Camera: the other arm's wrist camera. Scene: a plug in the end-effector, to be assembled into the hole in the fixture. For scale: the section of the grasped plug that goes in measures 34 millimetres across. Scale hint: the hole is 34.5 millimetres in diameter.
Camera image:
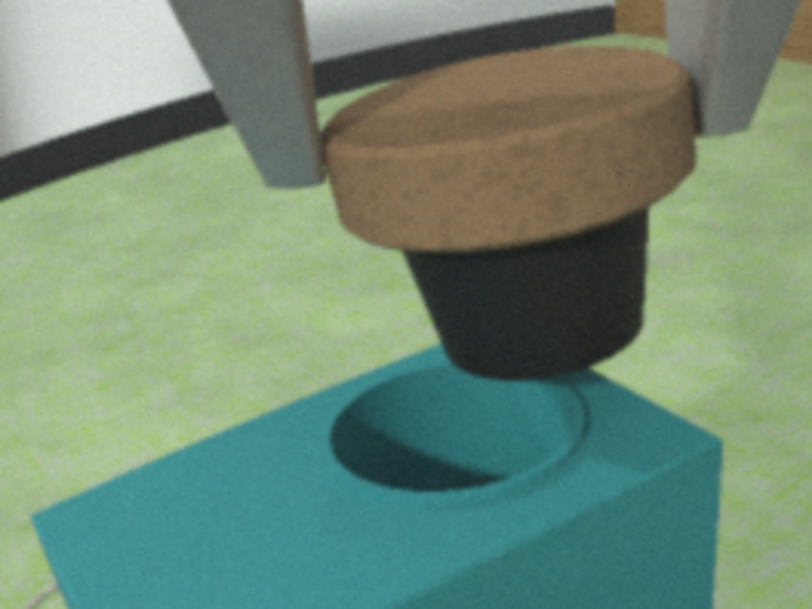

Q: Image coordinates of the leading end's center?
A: (543, 329)

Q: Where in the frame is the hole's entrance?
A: (451, 421)

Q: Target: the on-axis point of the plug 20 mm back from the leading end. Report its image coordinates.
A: (520, 198)

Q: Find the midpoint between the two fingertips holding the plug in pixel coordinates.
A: (509, 145)

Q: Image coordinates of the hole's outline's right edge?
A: (574, 410)

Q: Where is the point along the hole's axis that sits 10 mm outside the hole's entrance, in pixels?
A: (444, 358)

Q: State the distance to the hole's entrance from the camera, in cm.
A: 14.4 cm

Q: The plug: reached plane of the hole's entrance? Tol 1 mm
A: No

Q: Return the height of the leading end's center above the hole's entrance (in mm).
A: 9

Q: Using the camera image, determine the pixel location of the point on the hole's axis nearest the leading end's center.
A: (444, 361)

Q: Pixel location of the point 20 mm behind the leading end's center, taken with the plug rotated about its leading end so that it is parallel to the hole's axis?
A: (536, 195)

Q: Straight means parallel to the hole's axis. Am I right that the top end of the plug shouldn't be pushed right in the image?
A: No

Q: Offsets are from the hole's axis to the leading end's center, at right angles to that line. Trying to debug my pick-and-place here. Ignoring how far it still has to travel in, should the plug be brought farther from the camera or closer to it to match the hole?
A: Closer

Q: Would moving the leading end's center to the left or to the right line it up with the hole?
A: Left

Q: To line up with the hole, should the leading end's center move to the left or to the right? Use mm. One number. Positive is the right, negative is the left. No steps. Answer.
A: -14

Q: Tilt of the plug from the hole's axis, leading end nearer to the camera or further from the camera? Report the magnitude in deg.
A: 0.8 deg further

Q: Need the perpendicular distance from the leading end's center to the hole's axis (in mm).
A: 16
